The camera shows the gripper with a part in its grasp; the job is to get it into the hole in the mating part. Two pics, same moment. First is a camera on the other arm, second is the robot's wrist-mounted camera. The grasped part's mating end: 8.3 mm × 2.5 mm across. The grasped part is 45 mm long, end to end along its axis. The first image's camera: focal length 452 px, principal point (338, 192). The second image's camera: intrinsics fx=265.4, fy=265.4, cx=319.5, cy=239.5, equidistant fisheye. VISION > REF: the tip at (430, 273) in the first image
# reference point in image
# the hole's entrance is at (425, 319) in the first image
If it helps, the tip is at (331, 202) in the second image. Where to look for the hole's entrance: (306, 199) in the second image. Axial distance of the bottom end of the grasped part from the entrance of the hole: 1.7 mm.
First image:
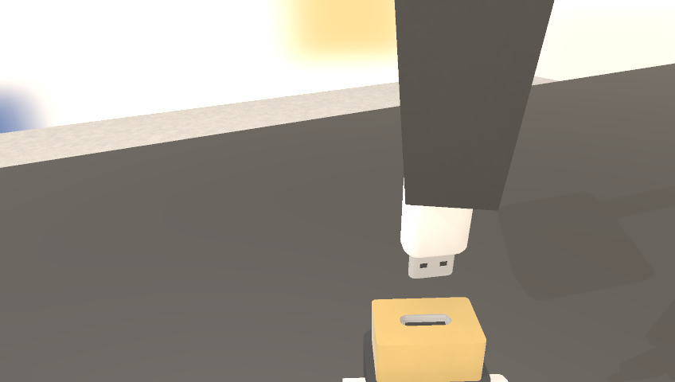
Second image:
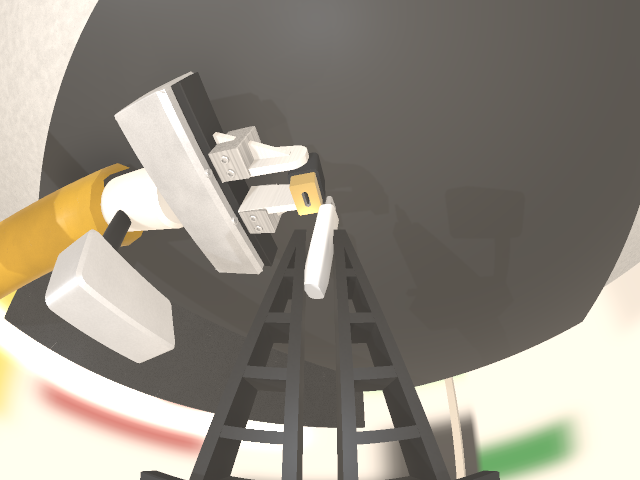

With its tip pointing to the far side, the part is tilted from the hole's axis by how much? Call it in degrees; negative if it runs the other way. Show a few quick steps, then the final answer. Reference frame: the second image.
If it were straight, the part would be seen about 39° from end-on
It's seen about 41° from end-on
Its tail end leans 41 - 39 = 2° to the far side, so its tip points to the near side
So: -2
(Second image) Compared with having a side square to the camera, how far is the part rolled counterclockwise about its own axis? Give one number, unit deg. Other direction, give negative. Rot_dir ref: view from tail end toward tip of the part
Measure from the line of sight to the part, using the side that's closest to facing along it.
25
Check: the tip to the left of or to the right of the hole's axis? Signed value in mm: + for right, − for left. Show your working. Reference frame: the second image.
Tip at (331, 202), hole at (306, 199)
Gap along the axis ≈ 1.7 mm
Pushed straight in, it lands at (331, 200)
Its miss has a component of 25.0 px right
Scale that way ≈ 2.24 px/mm
Offset = 25.0 / 2.24 = 11.2 mm
So: 11.2
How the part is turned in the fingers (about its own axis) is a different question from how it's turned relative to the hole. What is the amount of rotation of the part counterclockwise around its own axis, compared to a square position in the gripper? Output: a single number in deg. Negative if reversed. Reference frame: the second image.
18
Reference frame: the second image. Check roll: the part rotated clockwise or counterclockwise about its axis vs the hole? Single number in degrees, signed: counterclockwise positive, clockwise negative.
6
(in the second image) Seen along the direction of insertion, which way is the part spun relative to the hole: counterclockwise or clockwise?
It's spun counterclockwise.
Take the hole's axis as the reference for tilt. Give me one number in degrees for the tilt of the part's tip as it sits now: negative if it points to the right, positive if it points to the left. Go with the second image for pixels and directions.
-9°
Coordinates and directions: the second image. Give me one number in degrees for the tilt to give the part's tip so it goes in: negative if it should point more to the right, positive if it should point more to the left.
+9°
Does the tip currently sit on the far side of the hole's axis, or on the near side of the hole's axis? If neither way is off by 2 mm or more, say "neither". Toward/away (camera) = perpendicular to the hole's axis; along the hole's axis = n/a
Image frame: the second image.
neither
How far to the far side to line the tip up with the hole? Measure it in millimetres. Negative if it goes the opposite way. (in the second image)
-0.4
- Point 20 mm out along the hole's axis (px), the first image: (432, 212)
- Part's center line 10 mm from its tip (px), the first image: (434, 231)
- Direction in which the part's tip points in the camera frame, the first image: [0.04, 0.83, 0.56]
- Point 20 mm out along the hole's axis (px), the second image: (304, 231)
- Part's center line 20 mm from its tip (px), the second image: (324, 235)
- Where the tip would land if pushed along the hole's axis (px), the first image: (429, 280)
